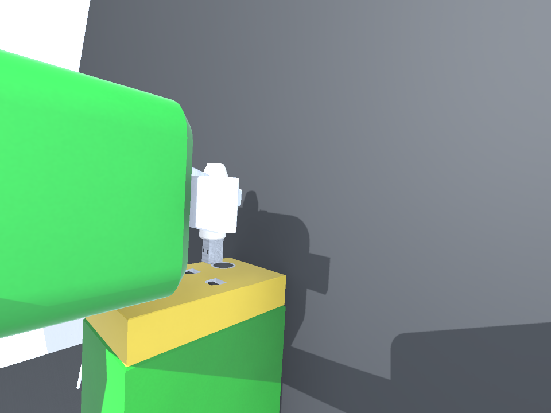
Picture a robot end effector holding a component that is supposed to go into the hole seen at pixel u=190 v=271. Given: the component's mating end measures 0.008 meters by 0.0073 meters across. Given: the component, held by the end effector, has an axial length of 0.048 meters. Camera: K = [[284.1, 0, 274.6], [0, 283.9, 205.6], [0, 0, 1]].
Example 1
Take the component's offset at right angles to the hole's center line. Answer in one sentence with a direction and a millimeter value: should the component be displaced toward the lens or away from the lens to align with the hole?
It should be displaced 6.2 mm away from the lens.
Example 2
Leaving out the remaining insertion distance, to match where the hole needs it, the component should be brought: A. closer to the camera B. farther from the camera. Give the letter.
B
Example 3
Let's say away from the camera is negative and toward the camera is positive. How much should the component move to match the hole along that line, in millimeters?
-6.2 mm
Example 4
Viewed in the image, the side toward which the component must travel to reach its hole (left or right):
Left
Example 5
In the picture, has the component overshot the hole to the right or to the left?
It has overshot to the right.
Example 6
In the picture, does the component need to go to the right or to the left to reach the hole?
It needs to go to the left.
